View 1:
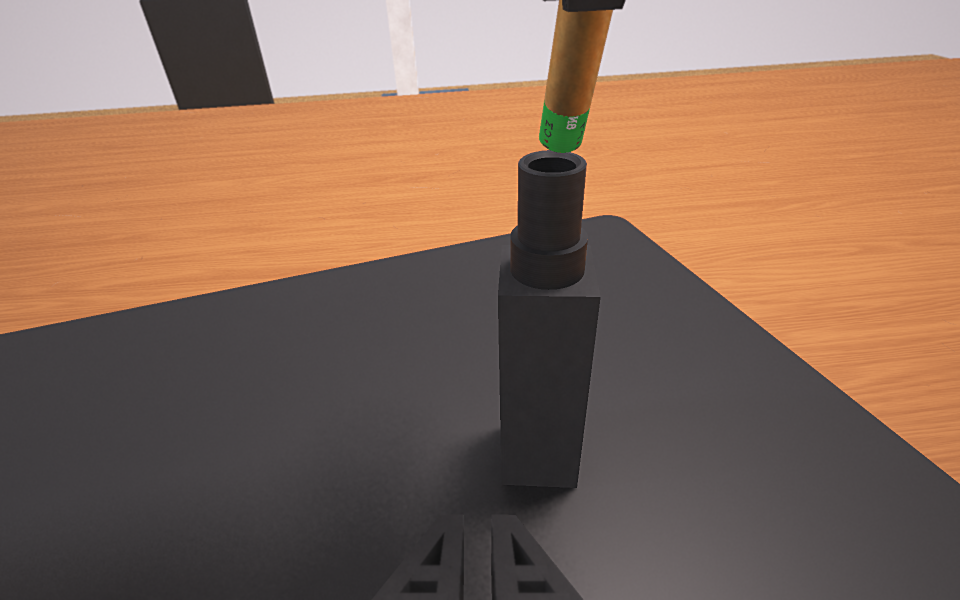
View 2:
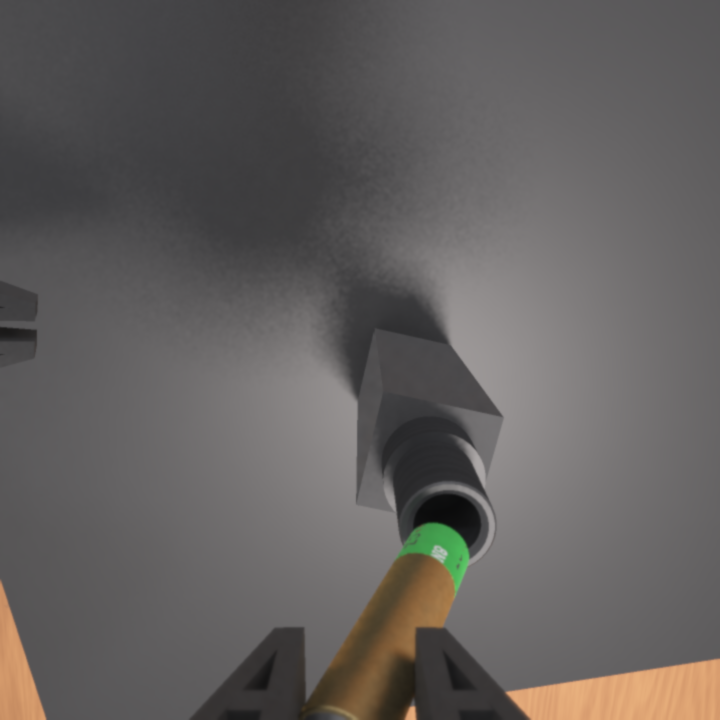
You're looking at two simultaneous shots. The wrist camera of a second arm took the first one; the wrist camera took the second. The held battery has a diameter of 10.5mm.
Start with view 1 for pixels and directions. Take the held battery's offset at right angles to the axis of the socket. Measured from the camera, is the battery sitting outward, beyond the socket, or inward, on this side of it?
Inward
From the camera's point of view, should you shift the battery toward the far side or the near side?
The far side
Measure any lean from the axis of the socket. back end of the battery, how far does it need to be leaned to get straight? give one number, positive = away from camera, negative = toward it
+20°
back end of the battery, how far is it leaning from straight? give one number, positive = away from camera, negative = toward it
-20°
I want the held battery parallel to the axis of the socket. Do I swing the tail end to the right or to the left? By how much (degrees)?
Left, 6°
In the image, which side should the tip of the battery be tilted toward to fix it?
Right
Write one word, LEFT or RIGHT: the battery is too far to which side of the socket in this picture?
RIGHT
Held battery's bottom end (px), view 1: [560, 139]
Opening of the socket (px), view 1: [552, 161]
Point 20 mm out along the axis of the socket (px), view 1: [556, 77]
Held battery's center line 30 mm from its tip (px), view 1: [584, 13]
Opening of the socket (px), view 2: [448, 528]
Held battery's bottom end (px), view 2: [437, 551]
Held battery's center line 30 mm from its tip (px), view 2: [378, 667]
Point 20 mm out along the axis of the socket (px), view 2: [466, 592]
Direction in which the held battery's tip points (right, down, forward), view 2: [0.35, -0.21, 0.91]
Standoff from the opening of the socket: 6 mm
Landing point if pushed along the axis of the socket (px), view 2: [433, 533]
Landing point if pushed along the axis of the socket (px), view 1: [558, 164]
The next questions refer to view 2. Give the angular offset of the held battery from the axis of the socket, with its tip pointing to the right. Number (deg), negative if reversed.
20
